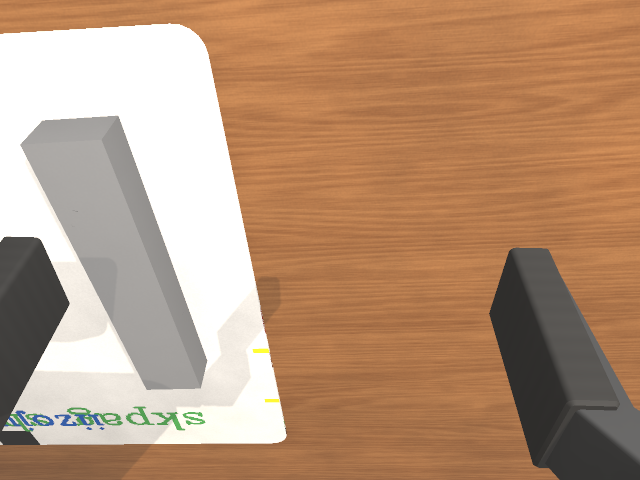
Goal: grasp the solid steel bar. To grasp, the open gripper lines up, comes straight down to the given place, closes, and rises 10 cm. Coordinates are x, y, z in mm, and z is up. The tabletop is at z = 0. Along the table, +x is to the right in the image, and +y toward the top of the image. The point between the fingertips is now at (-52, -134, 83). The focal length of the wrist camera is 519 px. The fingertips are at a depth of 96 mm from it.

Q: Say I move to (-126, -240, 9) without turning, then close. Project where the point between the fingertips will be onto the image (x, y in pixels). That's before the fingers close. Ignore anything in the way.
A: (133, 328)

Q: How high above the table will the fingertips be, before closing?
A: 9 mm

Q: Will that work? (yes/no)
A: yes
